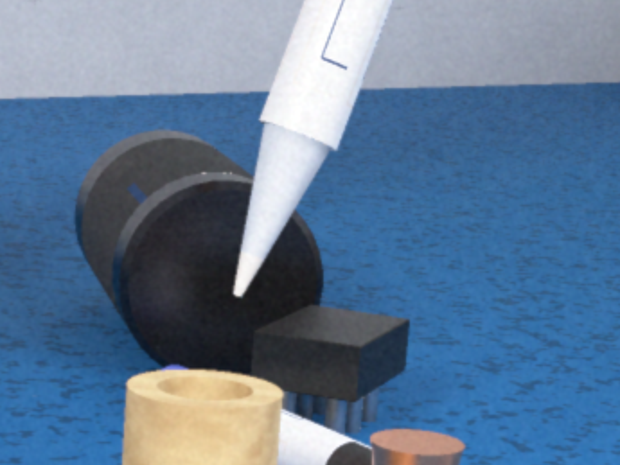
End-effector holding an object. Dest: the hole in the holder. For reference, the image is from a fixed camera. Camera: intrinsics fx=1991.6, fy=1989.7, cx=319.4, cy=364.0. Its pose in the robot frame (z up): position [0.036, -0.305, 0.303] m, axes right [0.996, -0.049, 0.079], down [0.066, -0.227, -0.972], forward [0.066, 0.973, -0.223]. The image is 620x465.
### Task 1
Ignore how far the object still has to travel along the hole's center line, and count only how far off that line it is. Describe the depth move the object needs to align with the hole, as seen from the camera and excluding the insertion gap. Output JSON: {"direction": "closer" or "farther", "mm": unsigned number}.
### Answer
{"direction": "farther", "mm": 6.0}
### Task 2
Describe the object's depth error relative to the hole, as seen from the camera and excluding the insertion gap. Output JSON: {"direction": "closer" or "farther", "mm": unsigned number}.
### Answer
{"direction": "closer", "mm": 6.0}
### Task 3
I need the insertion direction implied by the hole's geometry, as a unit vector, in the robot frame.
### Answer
[0.00, 0.00, -1.00]
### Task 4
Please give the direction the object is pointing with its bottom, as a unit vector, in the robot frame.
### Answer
[-0.29, -0.18, -0.94]
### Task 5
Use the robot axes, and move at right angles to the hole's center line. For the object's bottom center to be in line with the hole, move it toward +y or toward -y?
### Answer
+y
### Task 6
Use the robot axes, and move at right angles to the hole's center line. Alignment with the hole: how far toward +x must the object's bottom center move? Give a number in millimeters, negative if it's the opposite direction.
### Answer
-3.9
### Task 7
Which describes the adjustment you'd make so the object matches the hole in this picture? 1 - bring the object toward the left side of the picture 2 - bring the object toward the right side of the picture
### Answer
1
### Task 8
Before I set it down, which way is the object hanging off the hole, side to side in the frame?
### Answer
Right
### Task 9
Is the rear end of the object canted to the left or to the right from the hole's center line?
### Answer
right
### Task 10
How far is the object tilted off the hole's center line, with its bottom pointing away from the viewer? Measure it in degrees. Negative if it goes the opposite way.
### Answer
-11
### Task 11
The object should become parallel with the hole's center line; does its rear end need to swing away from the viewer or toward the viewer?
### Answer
toward
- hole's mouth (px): (205, 388)
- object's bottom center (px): (237, 295)
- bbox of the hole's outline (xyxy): [156, 376, 253, 400]
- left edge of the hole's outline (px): (156, 384)
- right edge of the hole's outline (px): (253, 391)
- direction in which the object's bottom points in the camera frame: [-0.35, 0.94, 0.01]
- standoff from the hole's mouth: 16.3 mm
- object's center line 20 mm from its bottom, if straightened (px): (246, 164)
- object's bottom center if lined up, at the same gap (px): (212, 286)
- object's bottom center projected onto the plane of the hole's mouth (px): (229, 399)
